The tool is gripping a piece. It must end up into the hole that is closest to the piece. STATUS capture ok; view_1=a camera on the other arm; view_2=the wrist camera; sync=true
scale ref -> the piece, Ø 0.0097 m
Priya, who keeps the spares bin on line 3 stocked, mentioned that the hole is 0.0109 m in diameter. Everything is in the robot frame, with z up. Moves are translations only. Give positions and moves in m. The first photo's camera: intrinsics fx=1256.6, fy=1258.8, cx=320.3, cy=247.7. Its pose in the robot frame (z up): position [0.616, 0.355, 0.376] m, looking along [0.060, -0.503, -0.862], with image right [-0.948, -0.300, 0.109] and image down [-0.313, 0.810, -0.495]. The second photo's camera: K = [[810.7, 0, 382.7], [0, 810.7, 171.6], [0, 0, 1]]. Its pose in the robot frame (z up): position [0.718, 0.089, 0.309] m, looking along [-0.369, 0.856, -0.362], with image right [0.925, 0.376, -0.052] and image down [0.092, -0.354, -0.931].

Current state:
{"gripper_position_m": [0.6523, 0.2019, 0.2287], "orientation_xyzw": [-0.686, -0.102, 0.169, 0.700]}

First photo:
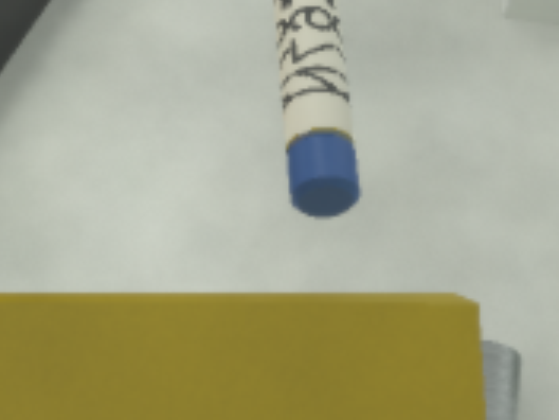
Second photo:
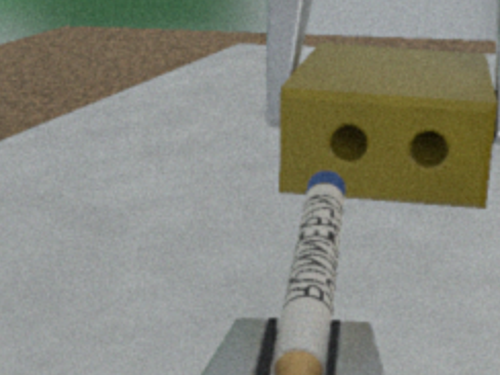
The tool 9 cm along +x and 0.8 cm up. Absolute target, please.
[0.7423, 0.2019, 0.2367]
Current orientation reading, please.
[-0.686, -0.102, 0.169, 0.700]
